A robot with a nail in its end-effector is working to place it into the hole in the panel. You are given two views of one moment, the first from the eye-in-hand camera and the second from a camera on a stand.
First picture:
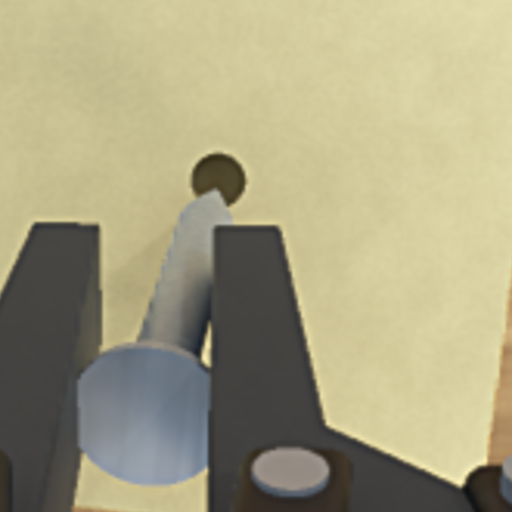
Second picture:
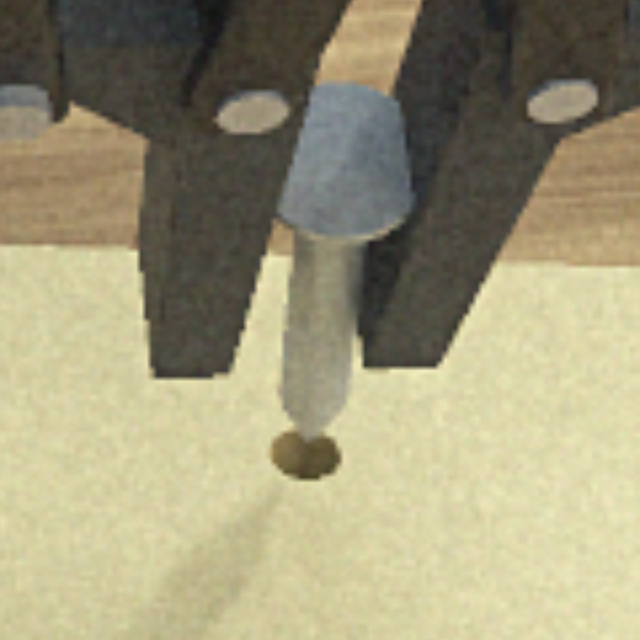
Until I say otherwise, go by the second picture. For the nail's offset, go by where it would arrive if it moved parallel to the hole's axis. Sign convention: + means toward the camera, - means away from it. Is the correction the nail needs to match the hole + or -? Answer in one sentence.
The correction is -.
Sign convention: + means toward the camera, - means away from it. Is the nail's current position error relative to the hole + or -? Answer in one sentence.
The error is +.
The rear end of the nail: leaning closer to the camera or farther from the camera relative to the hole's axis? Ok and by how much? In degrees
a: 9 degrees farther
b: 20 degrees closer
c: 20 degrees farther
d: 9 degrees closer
b
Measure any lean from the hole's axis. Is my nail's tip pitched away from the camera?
Yes.
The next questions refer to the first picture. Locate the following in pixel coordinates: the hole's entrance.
(218, 180)
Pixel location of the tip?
(215, 193)
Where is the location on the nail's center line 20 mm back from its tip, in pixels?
(191, 273)
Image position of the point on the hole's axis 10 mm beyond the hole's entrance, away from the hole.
(218, 184)
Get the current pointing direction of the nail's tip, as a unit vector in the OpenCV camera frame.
[0.07, -0.38, 0.92]
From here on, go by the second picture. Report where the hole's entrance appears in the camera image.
(305, 454)
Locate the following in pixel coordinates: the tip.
(307, 437)
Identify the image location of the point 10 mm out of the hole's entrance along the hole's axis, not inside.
(318, 366)
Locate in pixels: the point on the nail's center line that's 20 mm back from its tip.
(320, 326)
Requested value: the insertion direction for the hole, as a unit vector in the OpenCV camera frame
[-0.05, 0.64, 0.76]
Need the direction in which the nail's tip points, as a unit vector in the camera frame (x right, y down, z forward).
[0.02, 0.34, 0.94]
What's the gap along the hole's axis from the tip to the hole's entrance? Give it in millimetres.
3.2 mm
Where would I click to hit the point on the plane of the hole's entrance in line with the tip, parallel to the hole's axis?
(303, 464)
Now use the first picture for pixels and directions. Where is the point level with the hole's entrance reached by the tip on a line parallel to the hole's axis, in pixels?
(215, 191)
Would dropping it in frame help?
No
